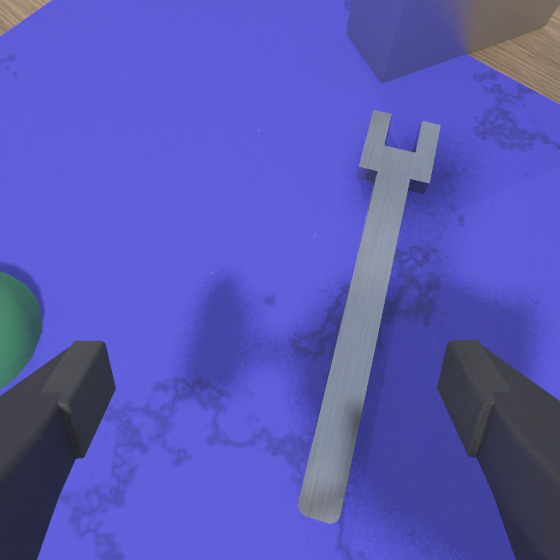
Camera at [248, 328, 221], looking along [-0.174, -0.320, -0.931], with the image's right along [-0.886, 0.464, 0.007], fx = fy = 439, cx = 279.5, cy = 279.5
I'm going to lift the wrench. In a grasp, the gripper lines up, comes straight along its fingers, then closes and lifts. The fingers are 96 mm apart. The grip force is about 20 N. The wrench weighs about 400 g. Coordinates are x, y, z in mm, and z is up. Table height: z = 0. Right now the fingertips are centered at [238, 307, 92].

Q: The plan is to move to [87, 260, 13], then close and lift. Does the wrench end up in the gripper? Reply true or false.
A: false

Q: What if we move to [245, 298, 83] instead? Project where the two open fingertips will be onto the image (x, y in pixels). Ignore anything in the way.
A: [89, 356] and [394, 355]

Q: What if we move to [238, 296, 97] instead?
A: [91, 326] and [423, 326]

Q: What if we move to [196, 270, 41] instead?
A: [212, 268] and [428, 268]
